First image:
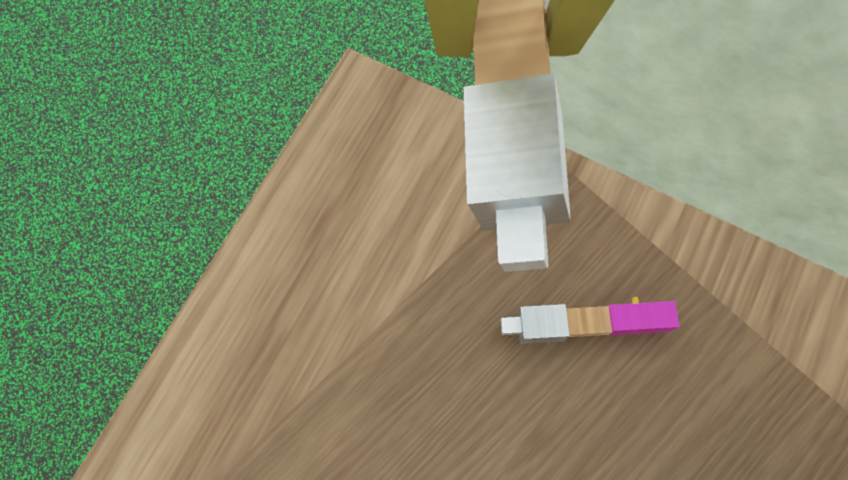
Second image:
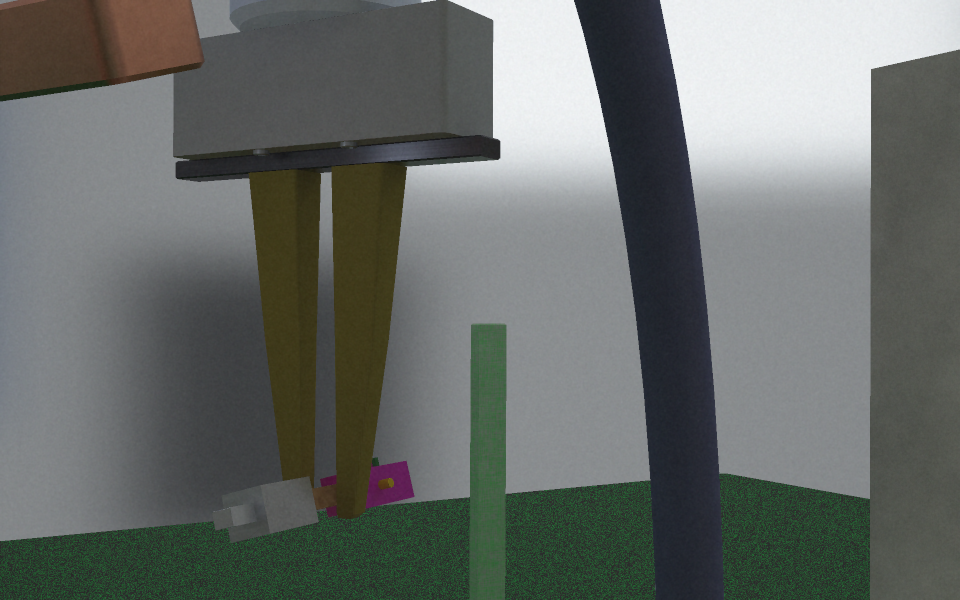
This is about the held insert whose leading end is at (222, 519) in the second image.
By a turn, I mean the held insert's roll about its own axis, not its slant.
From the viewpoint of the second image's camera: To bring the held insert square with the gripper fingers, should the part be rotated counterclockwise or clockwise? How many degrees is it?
16° clockwise

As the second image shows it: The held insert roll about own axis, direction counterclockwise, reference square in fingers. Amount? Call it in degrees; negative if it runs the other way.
16

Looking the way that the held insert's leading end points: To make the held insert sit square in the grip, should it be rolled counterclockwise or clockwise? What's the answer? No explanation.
counterclockwise

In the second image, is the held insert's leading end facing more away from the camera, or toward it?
toward

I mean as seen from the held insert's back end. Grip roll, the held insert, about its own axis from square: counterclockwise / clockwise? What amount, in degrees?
16° clockwise
